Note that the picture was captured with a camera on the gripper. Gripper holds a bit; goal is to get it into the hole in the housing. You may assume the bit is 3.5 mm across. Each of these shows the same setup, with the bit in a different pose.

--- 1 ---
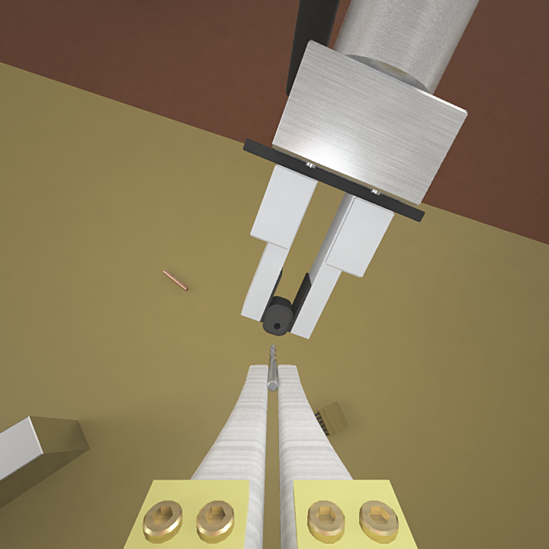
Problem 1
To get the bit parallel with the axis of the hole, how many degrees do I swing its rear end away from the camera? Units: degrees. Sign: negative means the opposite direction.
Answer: 15

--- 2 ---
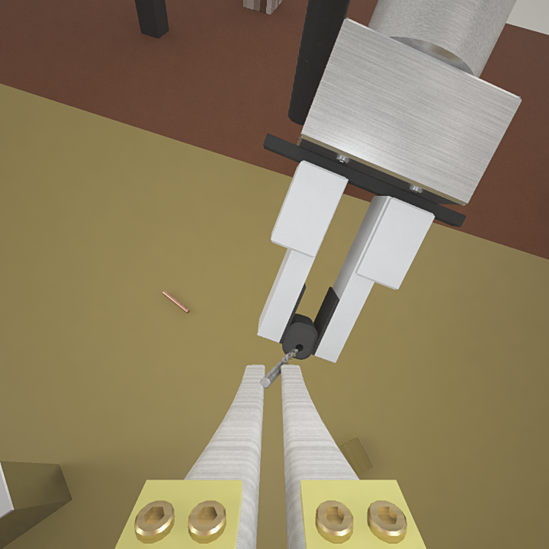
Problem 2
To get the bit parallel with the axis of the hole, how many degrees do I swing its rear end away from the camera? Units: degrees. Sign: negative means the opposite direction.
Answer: 16

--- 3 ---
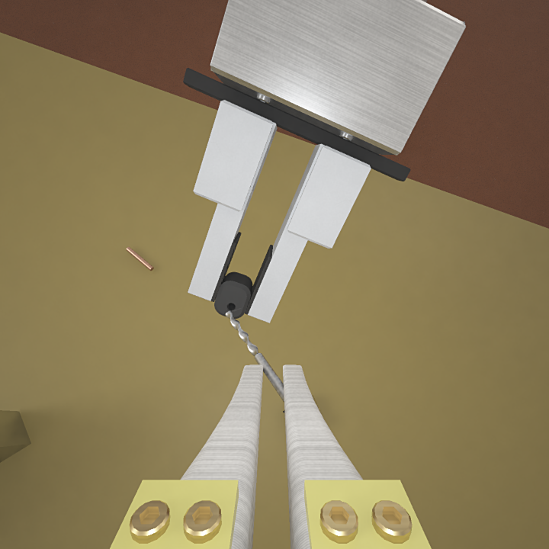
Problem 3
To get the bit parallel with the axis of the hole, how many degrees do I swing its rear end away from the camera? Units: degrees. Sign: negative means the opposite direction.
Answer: -4
